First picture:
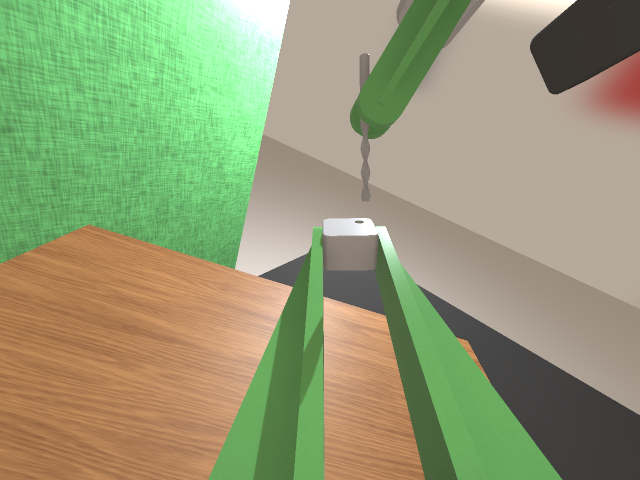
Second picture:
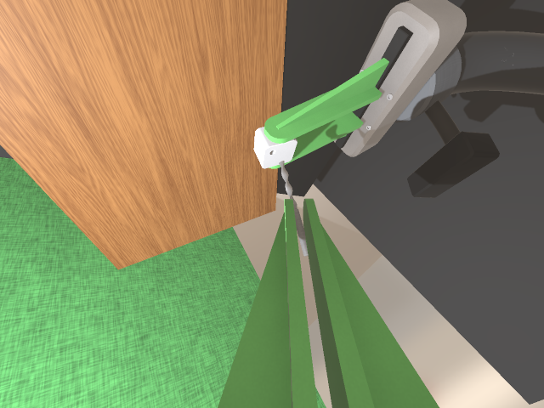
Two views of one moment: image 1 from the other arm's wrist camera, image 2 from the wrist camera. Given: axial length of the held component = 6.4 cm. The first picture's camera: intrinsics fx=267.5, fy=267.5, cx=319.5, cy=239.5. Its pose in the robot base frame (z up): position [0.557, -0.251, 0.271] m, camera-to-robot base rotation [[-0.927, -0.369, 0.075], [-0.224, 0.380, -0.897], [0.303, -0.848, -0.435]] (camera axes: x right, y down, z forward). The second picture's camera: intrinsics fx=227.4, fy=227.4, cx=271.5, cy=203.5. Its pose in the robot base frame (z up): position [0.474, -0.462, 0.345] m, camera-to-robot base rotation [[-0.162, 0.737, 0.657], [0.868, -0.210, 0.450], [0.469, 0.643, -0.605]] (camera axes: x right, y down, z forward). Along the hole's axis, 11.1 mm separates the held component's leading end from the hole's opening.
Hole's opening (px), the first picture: (359, 221)
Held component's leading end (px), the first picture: (365, 201)
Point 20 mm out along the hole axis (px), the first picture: (360, 182)
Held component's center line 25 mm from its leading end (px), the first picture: (365, 147)
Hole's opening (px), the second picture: (272, 152)
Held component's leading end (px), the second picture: (281, 162)
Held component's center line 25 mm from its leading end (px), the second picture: (290, 194)
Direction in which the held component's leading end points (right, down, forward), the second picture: [-0.22, -0.90, 0.37]
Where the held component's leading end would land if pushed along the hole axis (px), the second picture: (275, 149)
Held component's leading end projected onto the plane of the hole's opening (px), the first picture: (364, 222)
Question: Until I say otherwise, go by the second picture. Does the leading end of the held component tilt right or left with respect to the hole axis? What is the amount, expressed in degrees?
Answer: 10° right
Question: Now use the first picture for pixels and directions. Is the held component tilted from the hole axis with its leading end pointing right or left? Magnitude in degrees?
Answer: 3° right
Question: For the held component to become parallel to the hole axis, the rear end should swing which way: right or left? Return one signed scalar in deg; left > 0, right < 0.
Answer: -3
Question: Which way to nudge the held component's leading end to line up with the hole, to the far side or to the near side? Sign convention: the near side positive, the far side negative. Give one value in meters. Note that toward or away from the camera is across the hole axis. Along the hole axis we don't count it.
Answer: -0.001
